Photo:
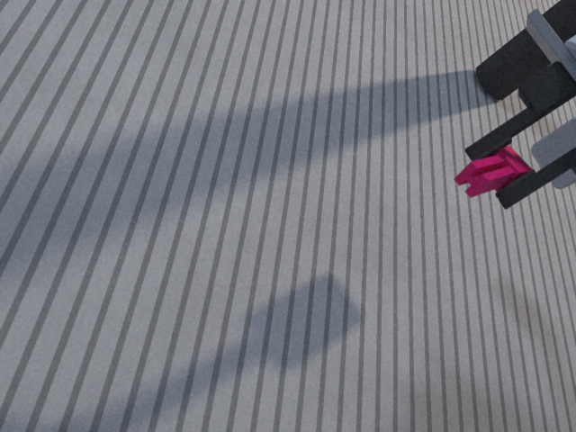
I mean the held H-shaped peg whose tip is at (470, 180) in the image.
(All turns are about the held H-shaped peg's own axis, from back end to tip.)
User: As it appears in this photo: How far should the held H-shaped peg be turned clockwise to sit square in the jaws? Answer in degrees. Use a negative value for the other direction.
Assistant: 8

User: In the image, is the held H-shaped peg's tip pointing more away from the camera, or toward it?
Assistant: Toward
